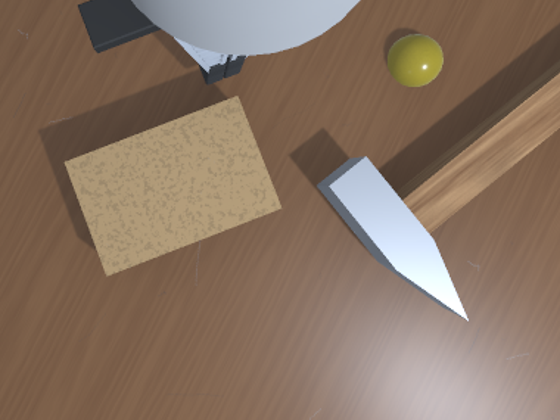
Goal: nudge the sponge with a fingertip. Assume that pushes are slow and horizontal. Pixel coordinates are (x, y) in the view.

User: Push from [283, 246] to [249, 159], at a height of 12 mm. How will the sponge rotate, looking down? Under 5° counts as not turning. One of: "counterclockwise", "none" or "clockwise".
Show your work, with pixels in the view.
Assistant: In the view, it goes mostly up.
The center of mass is at [174, 184].
The push's line passes right of the center of mass.
Pushing up, right of the center of mass, turns it counterclockwise.
Answer: counterclockwise
